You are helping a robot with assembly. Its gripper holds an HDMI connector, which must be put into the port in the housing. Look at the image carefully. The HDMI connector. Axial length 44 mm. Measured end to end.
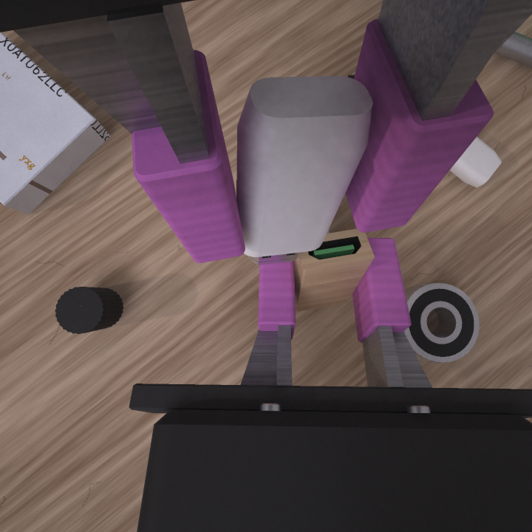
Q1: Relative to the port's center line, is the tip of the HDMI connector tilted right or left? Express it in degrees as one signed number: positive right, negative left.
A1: -5
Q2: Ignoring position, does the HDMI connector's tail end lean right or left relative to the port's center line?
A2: Right
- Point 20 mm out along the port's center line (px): (351, 201)
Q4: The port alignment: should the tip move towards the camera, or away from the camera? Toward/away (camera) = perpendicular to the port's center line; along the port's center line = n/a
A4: Away
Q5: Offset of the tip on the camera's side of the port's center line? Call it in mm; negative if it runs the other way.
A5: 7.6
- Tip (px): (275, 255)
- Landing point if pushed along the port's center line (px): (275, 262)
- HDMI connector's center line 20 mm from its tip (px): (286, 206)
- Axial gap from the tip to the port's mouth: 3.5 mm
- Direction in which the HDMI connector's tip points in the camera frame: [-0.09, 0.47, 0.88]
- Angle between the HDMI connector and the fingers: 11°
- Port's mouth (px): (334, 248)
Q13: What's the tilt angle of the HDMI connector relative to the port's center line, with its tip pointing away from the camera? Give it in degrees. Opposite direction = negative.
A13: -2
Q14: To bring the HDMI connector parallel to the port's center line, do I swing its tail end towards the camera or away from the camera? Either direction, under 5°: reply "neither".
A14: neither
